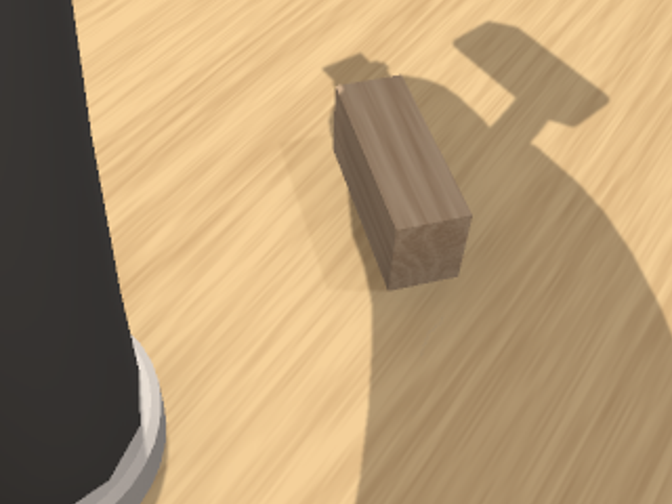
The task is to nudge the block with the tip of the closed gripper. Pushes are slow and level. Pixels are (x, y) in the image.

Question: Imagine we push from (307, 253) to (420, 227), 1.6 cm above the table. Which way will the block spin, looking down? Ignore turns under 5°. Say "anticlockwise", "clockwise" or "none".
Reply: anticlockwise
